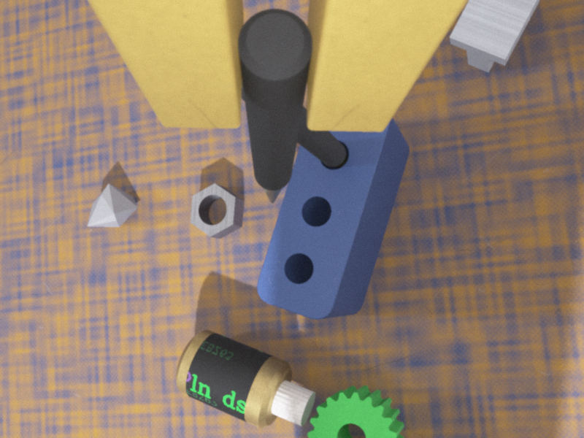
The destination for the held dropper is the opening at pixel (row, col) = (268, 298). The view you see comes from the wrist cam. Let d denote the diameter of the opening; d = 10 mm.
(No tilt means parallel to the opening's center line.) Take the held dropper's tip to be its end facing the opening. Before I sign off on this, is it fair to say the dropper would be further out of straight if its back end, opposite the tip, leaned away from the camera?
No
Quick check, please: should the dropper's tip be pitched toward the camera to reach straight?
Yes
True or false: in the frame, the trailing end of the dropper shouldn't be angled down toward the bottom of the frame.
False
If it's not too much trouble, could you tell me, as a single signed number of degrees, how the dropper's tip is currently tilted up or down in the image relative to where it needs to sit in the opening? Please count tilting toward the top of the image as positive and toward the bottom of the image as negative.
-6°
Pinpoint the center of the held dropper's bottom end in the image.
(272, 200)
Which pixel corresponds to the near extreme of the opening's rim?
(313, 272)
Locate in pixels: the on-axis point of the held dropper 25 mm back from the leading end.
(272, 184)
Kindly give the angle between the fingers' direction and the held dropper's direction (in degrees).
6
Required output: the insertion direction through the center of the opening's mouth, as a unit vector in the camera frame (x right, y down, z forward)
[0.30, 0.11, 0.95]
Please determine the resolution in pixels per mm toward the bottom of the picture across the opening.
3.1
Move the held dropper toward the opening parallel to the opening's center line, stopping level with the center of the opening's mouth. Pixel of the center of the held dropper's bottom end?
(301, 213)
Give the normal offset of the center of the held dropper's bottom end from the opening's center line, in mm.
18
